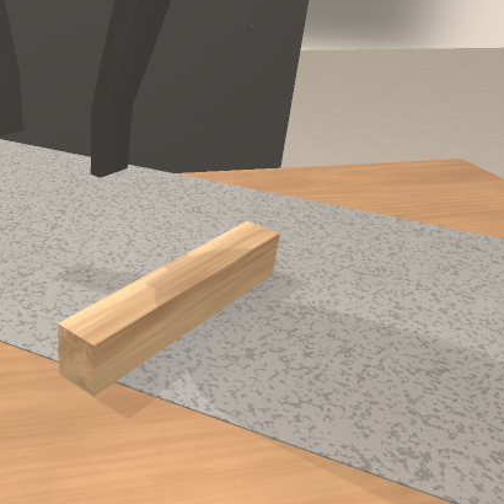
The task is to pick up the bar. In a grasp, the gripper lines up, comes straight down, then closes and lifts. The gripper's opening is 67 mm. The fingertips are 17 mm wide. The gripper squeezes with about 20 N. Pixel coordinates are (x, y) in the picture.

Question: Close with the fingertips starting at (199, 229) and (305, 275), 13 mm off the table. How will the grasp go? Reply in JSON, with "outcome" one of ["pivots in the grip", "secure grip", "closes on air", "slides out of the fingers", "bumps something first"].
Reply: {"outcome": "secure grip"}
